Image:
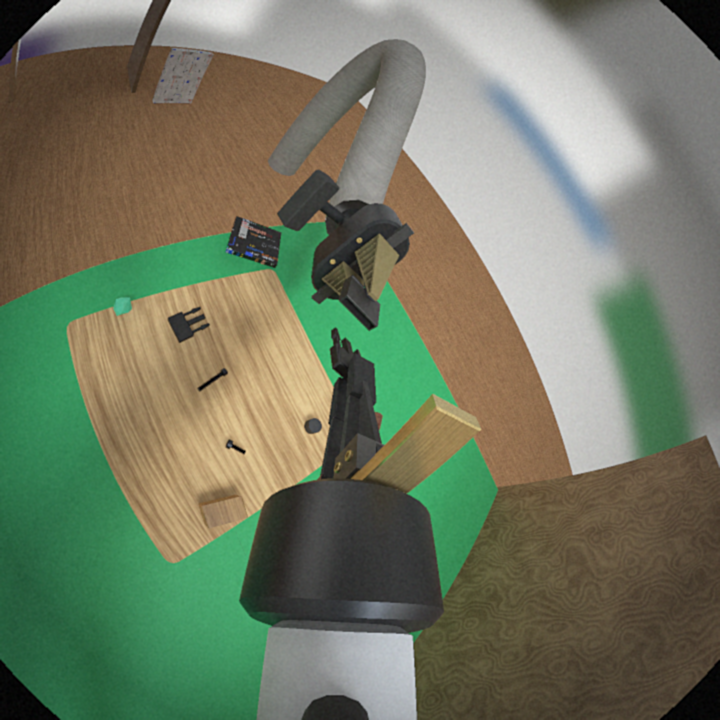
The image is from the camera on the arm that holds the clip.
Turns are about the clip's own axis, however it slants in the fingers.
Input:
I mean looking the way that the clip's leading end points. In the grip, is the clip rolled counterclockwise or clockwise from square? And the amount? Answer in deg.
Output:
clockwise, 20.9°
